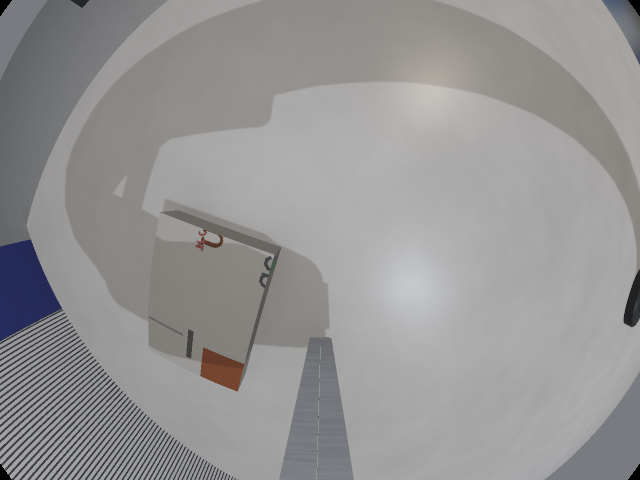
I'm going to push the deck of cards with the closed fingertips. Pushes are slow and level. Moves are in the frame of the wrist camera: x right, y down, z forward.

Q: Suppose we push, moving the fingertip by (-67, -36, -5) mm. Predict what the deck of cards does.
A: It slides, and turns counterclockwise by about 25° (seen from above).
